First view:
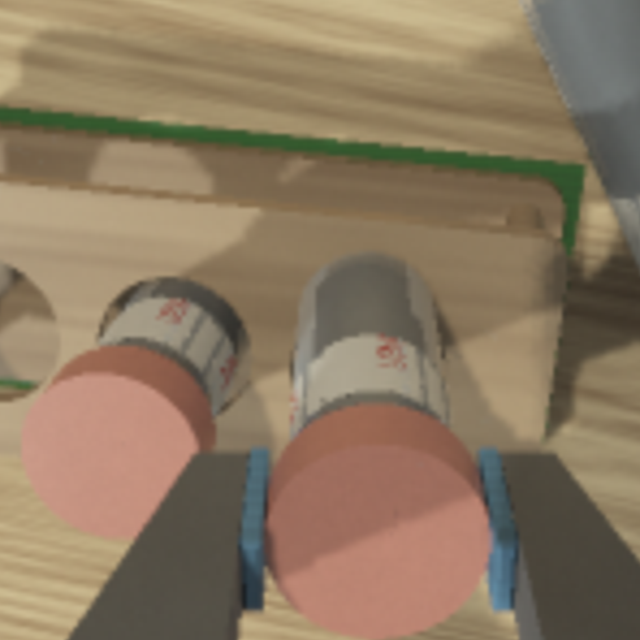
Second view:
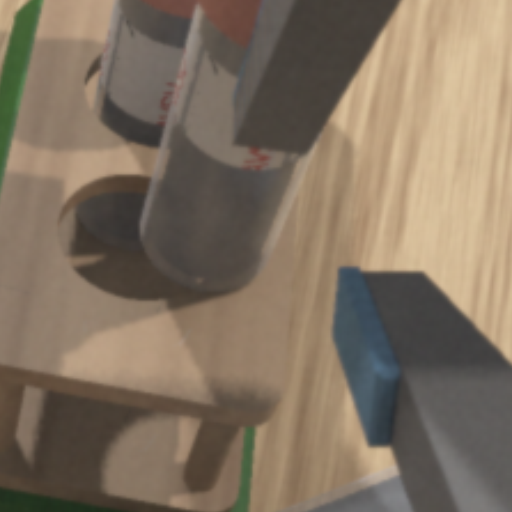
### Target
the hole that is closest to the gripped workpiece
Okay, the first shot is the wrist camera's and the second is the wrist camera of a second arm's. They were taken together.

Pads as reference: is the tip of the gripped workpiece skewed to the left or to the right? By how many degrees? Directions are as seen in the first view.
0°

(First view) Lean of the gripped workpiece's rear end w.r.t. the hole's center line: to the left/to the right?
Right

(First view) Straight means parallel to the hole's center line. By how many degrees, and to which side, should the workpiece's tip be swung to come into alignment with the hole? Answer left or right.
7 degrees, right

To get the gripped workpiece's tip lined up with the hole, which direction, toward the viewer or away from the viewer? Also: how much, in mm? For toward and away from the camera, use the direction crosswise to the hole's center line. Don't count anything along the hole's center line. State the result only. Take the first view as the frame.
8.4 mm away

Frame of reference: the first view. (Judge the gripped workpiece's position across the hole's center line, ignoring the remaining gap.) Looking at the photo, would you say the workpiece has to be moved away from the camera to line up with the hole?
Yes

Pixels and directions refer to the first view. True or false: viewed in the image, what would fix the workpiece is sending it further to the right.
True

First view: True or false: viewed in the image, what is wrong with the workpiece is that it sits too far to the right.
False
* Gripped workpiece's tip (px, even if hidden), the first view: (366, 313)
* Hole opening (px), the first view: (368, 373)
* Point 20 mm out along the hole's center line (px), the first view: (351, 438)
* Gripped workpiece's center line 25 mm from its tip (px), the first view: (369, 395)
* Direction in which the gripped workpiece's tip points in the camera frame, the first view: [0.00, -0.49, 0.87]
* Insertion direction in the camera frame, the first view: [0.12, -0.47, 0.87]
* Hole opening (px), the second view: (137, 235)
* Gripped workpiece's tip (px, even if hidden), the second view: (205, 237)
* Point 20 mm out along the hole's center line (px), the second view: (164, 131)
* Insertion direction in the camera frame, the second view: [-0.12, 0.57, 0.82]
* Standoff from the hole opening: 1.1 mm
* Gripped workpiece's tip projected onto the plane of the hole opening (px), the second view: (203, 242)
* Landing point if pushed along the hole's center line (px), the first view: (366, 311)
